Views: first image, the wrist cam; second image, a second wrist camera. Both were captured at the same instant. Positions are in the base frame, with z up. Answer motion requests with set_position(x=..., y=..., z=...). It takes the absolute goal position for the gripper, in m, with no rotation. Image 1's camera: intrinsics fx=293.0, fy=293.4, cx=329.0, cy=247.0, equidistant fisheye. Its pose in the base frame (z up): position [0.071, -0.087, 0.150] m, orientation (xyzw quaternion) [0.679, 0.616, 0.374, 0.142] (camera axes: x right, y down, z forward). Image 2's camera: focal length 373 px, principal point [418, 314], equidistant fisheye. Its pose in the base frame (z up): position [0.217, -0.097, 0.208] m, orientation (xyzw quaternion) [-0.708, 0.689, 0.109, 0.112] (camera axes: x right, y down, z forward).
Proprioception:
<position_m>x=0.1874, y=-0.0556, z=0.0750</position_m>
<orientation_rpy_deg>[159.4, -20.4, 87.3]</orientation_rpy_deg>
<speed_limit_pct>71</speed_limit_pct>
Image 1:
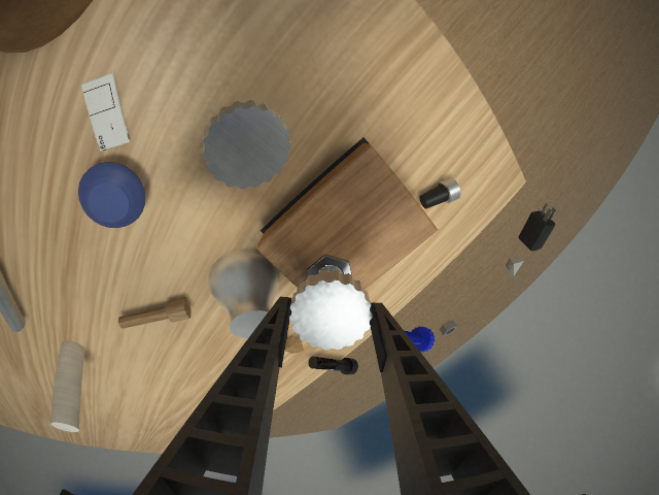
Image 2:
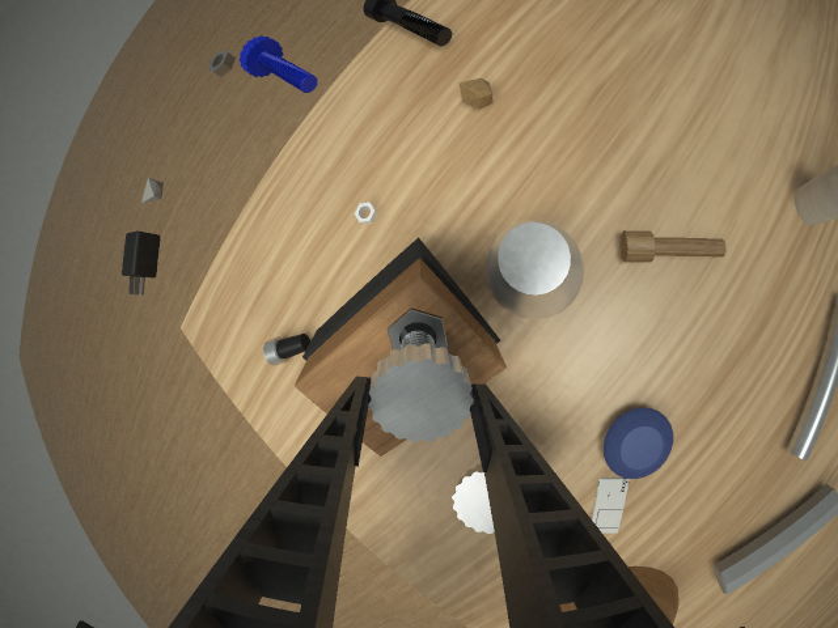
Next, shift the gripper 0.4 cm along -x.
set_position(x=0.1834, y=-0.0556, z=0.0750)
